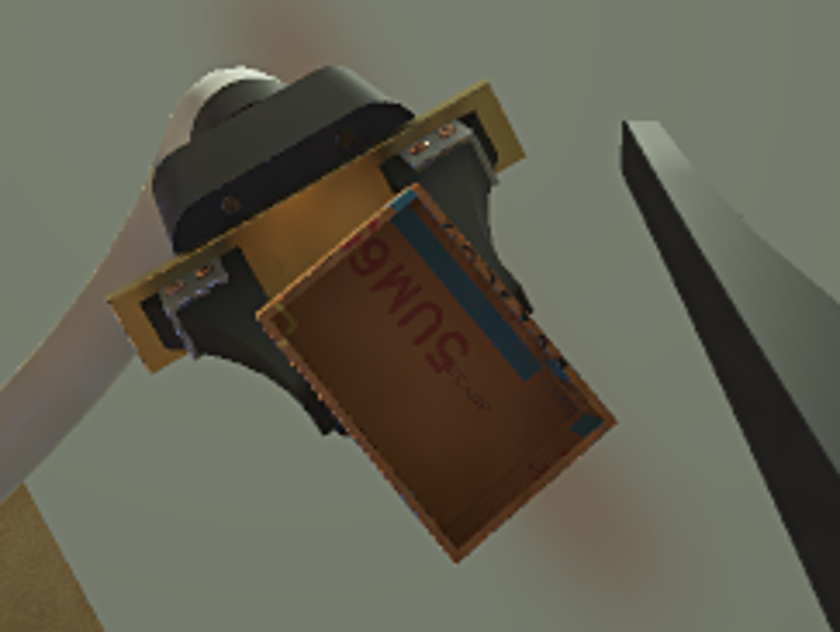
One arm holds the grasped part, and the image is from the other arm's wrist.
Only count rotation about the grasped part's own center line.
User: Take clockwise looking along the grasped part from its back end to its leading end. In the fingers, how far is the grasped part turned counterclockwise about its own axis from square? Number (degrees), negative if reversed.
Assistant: -10

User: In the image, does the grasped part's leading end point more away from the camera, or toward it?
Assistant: Toward

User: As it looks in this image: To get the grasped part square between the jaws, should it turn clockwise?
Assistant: Yes

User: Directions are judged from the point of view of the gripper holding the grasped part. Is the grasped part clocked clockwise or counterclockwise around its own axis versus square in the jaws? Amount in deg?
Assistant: Clockwise, 10°
